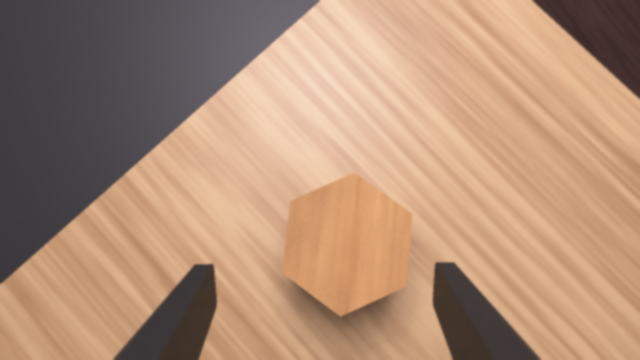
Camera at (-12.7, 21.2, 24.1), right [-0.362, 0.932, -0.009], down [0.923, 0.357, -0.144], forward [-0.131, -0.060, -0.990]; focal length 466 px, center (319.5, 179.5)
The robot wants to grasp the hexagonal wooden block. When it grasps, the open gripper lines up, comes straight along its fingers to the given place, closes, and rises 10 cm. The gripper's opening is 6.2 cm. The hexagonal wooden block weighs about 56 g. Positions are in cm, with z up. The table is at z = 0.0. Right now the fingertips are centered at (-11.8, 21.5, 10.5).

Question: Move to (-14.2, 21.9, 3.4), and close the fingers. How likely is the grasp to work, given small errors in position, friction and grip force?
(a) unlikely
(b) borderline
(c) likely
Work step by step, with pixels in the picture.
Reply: Open fingertips: (282, 223) and (422, 222)
Their height above the table: 3.4 cm
Way in: clear.
The fingers overlap it by 0.6 cm from their tips.
Width at the pads: 5.5 cm
Once gripped, the pads press on it head-on.
Weight: about 56 g
Center of mass: (345, 243)
The pads can hold that.
Answer: c
